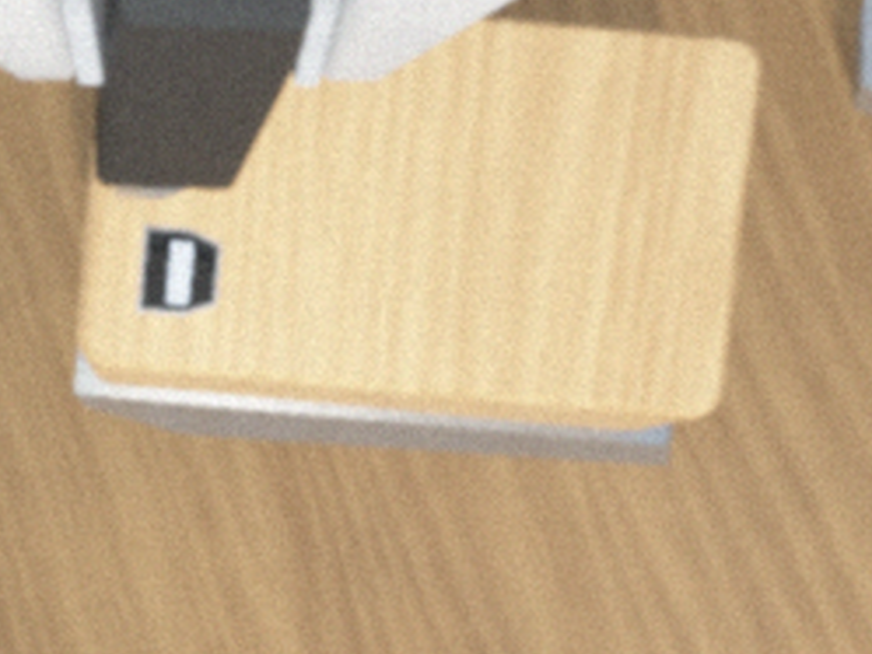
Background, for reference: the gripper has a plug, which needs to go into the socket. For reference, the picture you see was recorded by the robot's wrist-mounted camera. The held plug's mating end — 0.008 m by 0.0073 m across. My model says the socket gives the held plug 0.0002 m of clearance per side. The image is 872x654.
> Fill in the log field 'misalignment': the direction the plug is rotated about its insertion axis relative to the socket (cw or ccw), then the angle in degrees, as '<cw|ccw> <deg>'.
ccw 4.3

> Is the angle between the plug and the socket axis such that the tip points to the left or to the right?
Left

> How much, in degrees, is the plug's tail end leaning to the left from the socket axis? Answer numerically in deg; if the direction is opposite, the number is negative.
-4.9

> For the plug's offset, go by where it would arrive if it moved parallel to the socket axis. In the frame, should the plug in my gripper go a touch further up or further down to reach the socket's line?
down

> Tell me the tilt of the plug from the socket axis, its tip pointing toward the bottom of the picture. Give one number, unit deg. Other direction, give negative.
0.1

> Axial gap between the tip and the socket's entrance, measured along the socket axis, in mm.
Hard to tell when looking along the axis: probably 16 to 33 mm. A side view would help.

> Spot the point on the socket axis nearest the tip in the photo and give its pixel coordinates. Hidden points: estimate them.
(180, 220)

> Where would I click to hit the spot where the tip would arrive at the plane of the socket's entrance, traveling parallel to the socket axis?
(159, 215)
